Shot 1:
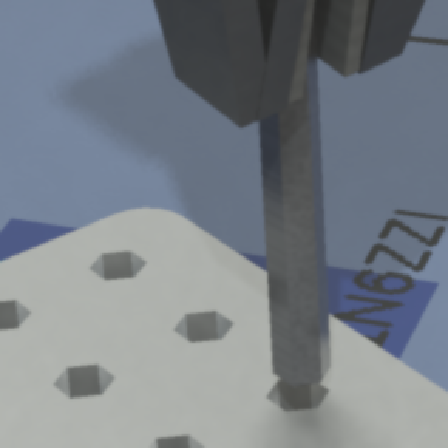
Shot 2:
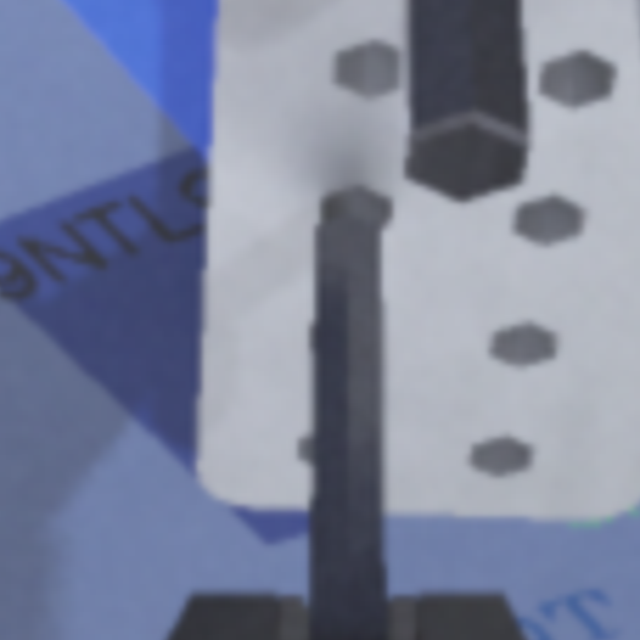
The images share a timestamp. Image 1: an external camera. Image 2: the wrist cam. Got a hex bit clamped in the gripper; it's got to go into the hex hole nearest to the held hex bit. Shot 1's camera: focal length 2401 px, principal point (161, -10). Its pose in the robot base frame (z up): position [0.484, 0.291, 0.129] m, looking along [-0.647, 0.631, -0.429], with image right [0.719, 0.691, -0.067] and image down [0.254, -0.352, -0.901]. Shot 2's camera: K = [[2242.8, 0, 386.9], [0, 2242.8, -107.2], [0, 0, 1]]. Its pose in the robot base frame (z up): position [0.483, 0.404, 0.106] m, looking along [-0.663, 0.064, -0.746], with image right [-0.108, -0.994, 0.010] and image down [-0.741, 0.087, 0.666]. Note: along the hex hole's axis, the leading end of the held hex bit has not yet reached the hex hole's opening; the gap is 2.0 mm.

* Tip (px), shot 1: (302, 372)
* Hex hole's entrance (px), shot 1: (297, 393)
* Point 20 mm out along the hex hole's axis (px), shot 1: (287, 192)
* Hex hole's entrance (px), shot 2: (356, 211)
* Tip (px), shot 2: (348, 234)
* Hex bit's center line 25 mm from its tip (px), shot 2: (347, 571)
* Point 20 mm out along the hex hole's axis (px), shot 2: (356, 468)
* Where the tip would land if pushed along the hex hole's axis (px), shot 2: (348, 210)
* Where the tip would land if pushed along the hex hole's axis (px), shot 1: (303, 391)
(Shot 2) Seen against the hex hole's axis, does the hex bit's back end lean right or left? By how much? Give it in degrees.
0°
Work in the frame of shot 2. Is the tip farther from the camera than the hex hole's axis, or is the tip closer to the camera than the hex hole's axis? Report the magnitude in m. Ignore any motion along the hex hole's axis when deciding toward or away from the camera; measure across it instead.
Closer, 0.0001 m
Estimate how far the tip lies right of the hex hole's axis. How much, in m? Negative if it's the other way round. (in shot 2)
-0.0005
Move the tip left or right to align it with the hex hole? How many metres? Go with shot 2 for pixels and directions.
Right, 0.0005 m
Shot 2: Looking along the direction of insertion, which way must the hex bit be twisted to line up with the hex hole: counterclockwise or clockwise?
clockwise
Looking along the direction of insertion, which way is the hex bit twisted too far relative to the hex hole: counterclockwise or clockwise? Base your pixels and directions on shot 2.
counterclockwise
